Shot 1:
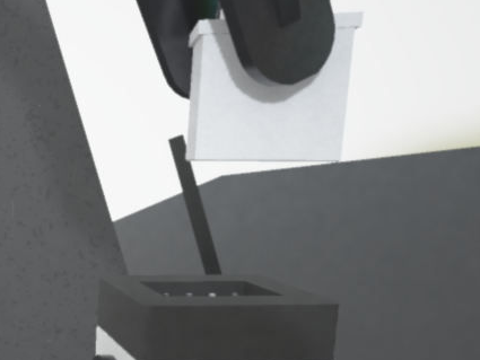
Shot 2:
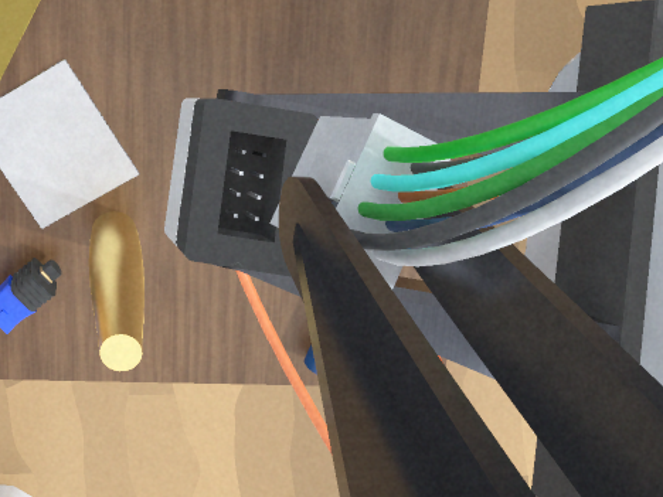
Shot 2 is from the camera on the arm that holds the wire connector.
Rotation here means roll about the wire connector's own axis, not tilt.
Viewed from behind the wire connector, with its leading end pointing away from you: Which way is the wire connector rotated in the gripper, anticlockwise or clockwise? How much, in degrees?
26° clockwise
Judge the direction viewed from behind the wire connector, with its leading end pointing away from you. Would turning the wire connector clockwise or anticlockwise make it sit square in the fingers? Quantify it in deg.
26° anticlockwise
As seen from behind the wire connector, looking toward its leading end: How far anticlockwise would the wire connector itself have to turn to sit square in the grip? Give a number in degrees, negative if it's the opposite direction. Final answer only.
26
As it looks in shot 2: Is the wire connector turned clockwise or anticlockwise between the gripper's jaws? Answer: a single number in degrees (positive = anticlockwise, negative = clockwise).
-26
